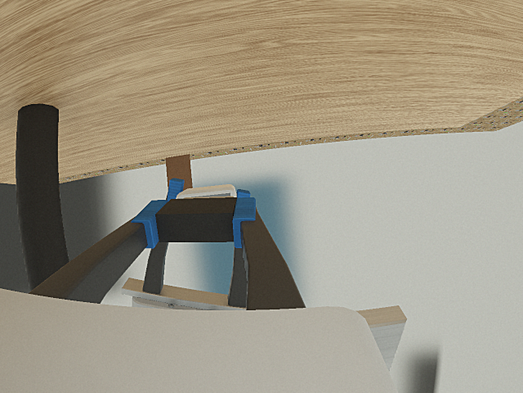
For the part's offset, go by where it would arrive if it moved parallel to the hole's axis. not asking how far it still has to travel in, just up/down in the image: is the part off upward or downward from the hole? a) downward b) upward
b
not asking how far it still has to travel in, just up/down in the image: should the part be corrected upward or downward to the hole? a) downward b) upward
a
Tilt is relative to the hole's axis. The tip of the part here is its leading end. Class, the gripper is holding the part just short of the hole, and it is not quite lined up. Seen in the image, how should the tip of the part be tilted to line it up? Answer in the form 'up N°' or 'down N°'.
down 10°
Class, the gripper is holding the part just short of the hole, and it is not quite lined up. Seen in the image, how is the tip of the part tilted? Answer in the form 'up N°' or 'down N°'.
up 10°
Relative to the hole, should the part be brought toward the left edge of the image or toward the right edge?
It should be brought toward the left edge.
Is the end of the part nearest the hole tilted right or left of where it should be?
right
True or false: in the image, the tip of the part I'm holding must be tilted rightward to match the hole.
False
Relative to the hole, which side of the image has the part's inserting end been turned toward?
Right
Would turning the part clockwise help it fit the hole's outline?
No.
